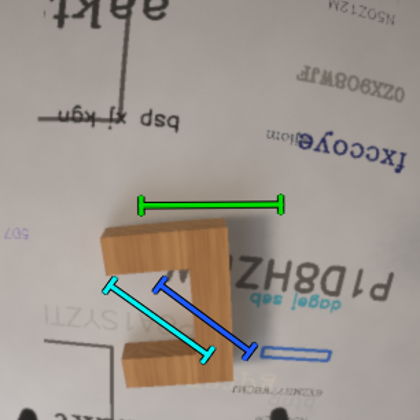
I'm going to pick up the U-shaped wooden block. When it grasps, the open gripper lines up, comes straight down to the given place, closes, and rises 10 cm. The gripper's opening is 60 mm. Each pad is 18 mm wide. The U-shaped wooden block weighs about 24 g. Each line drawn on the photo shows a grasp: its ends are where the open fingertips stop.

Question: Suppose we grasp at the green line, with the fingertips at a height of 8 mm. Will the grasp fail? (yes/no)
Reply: yes
